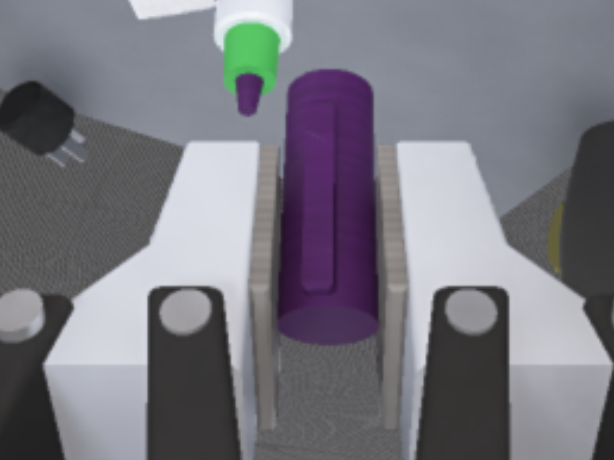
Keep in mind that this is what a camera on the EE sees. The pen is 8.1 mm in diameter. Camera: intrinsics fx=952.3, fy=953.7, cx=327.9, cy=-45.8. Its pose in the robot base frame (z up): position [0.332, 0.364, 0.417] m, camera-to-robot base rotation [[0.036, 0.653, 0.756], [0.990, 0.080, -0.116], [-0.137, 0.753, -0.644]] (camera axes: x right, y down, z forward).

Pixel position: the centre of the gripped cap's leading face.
[330, 92]

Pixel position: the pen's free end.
[247, 111]

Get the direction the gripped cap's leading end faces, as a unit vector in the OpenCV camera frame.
[0.01, -0.74, 0.67]

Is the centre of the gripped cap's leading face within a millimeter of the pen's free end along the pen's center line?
Yes

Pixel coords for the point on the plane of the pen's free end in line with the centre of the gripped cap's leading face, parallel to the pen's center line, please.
[330, 90]

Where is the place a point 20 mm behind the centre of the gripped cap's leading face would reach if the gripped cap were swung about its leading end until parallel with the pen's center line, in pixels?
[330, 233]

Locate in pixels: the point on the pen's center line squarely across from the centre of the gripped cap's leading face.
[247, 112]

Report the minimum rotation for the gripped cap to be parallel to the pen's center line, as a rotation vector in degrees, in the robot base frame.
[-1, -1, 0]

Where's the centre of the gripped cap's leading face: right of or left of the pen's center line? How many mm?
11 mm right

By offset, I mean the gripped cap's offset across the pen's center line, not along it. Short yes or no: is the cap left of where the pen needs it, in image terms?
No

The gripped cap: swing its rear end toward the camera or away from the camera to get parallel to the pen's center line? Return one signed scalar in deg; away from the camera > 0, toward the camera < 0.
-1

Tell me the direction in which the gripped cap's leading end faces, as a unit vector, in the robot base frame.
[0.03, -0.13, -0.99]

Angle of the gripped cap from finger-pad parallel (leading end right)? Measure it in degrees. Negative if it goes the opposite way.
1

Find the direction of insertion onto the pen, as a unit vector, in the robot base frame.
[0.04, -0.14, -0.99]

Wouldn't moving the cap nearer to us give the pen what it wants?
No

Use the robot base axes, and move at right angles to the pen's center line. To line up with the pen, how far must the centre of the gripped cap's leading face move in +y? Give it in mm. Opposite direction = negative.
-11
